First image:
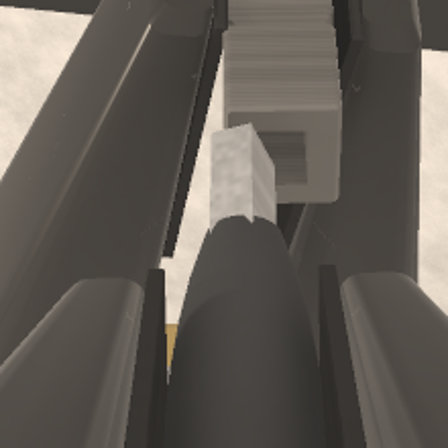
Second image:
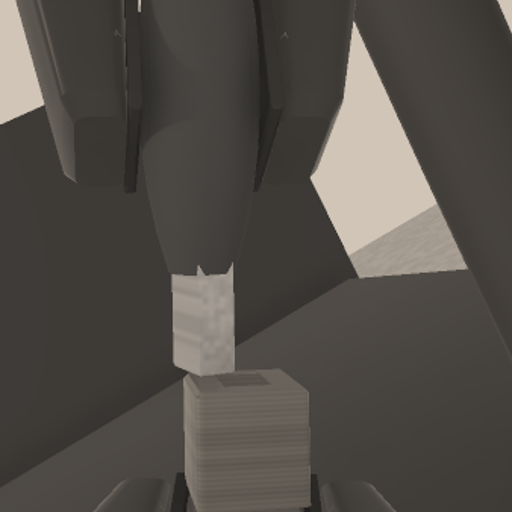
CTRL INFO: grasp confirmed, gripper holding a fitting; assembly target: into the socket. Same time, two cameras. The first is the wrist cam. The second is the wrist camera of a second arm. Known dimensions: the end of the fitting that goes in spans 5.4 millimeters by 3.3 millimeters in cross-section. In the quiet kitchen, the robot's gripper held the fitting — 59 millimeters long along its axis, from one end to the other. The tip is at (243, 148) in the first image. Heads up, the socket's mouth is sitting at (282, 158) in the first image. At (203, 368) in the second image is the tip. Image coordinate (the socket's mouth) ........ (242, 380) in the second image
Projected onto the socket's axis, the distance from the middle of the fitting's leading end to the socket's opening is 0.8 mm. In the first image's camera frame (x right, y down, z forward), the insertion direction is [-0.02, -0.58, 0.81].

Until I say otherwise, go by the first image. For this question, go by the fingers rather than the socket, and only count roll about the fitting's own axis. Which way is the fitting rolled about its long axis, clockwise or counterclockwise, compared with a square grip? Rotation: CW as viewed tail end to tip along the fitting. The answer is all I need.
Counterclockwise
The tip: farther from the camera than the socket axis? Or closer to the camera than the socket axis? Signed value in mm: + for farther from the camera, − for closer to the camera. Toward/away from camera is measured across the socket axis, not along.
-2
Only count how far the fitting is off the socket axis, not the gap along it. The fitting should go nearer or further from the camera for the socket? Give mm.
Further, 2 mm.
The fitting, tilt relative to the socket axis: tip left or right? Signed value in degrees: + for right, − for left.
0
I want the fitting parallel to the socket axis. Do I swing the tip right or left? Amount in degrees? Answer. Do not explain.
0°
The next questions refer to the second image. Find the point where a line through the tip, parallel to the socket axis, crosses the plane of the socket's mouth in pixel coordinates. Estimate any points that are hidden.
(204, 377)
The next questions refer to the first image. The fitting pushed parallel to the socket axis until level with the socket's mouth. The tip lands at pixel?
(243, 140)
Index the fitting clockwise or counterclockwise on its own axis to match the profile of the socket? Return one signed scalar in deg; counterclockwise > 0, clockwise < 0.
-20
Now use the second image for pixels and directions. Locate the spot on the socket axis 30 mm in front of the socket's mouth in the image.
(236, 28)
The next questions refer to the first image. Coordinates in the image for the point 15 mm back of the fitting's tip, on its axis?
(244, 318)
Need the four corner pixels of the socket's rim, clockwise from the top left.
(256, 131), (308, 130), (307, 184), (257, 185)
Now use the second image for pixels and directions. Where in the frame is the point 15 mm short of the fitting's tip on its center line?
(200, 195)
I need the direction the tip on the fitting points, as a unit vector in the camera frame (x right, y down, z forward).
[0.02, 1.00, 0.03]
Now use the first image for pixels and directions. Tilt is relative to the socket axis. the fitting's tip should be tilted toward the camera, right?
no
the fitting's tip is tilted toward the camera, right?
yes
